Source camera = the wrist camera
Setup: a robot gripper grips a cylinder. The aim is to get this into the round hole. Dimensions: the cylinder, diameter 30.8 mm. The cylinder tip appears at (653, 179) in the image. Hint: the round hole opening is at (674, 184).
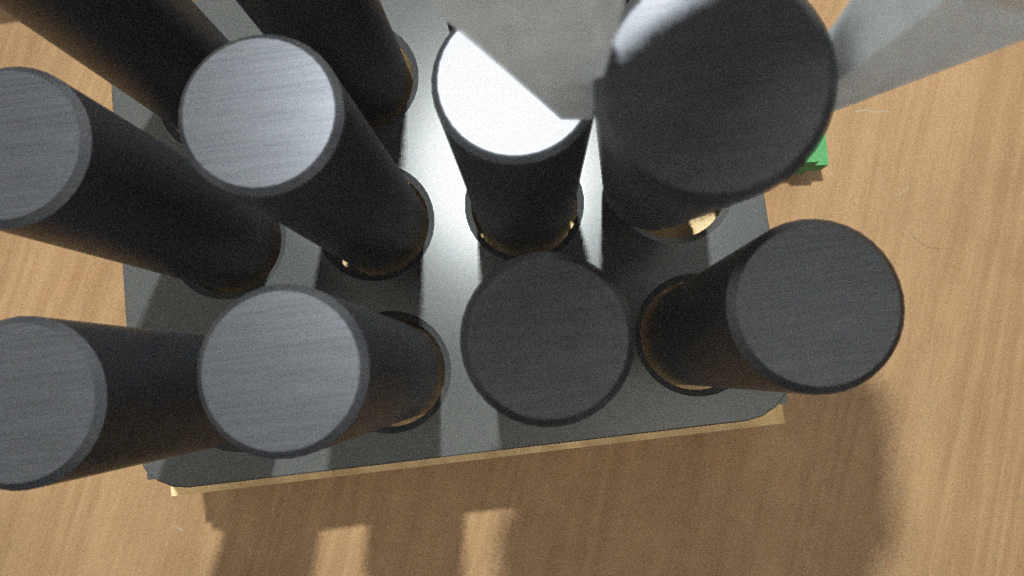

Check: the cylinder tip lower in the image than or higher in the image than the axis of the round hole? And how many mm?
lower, 0.4 mm
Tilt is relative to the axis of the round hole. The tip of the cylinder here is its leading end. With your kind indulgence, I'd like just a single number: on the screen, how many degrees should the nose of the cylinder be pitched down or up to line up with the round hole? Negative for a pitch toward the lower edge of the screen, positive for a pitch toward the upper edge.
-9°
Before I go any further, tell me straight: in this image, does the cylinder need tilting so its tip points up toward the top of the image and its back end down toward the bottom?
No
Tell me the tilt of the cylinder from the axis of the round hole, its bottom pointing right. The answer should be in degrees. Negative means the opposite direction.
5
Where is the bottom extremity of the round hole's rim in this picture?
(675, 237)
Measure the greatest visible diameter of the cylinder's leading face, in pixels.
95 px
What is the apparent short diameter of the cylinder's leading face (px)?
92 px
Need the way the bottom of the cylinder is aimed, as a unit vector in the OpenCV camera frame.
[0.13, -0.05, 0.99]
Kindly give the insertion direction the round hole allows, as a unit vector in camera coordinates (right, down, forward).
[0.03, 0.11, 0.99]
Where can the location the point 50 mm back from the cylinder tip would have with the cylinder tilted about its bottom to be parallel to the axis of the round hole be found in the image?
(686, 125)
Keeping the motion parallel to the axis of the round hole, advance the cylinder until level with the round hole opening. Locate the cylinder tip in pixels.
(649, 185)
